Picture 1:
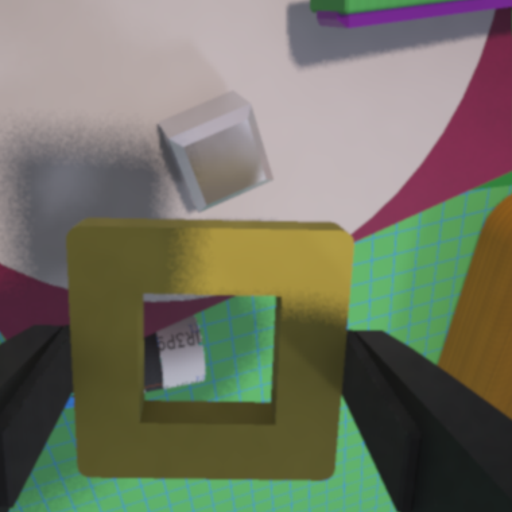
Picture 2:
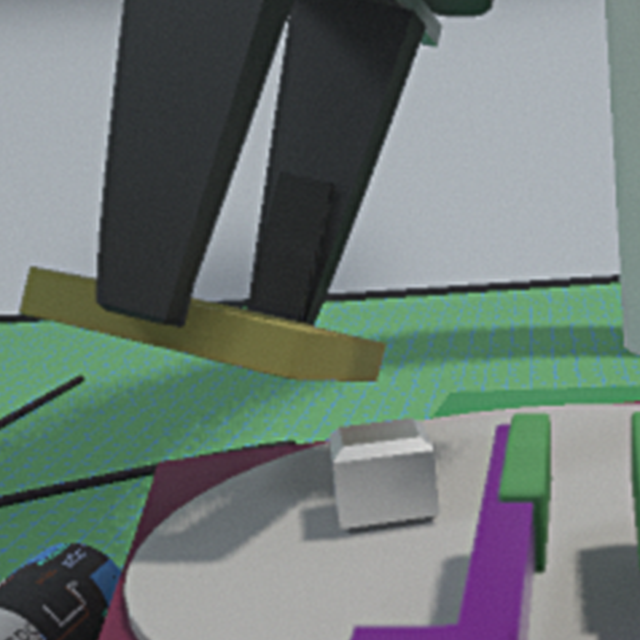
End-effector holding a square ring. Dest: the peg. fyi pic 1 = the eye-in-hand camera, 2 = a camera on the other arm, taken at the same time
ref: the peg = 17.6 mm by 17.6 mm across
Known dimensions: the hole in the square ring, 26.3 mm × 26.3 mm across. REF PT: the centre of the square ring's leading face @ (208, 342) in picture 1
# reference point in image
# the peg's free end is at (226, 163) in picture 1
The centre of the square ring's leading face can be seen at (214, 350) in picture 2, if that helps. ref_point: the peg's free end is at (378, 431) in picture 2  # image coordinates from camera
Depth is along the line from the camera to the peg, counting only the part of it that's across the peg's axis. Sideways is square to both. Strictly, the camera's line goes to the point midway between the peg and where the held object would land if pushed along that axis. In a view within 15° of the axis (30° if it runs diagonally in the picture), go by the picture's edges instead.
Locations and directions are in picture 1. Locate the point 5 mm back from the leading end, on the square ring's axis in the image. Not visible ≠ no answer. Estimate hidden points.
(208, 353)

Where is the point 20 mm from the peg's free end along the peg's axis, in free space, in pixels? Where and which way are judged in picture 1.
(259, 203)

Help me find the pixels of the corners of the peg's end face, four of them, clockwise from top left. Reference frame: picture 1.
(183, 146), (247, 119), (266, 179), (206, 205)

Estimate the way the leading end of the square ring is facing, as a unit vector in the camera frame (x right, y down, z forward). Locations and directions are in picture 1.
[-0.01, -0.23, 0.97]

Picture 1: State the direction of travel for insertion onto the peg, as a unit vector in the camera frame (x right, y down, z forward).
[-0.26, -0.46, 0.85]

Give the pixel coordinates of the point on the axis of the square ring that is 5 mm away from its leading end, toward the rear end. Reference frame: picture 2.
(220, 325)

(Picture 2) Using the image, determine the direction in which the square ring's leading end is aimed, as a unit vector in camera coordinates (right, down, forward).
[-0.23, 0.97, -0.03]

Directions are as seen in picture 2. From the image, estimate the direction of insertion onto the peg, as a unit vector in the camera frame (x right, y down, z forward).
[0.06, 0.98, 0.20]

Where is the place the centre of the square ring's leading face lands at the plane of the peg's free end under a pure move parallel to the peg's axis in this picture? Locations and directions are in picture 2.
(223, 425)

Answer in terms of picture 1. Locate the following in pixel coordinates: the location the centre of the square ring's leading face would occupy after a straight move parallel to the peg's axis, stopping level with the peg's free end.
(192, 301)

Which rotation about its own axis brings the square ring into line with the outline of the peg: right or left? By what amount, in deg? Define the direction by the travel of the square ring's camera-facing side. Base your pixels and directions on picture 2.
right, 22.3 degrees

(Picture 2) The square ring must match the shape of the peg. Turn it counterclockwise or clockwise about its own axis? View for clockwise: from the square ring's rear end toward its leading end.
counterclockwise

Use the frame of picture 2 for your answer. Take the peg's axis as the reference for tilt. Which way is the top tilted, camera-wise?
Away from the camera.

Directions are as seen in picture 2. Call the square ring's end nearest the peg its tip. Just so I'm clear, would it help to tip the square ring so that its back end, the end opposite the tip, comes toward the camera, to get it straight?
Yes

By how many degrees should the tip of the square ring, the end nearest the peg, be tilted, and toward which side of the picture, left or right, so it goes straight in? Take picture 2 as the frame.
19.4° to the right

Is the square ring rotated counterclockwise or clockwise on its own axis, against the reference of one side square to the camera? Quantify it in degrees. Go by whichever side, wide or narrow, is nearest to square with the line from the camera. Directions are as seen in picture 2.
clockwise, 23.9 degrees

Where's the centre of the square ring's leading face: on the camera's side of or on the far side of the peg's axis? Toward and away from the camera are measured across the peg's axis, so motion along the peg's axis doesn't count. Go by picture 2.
far side
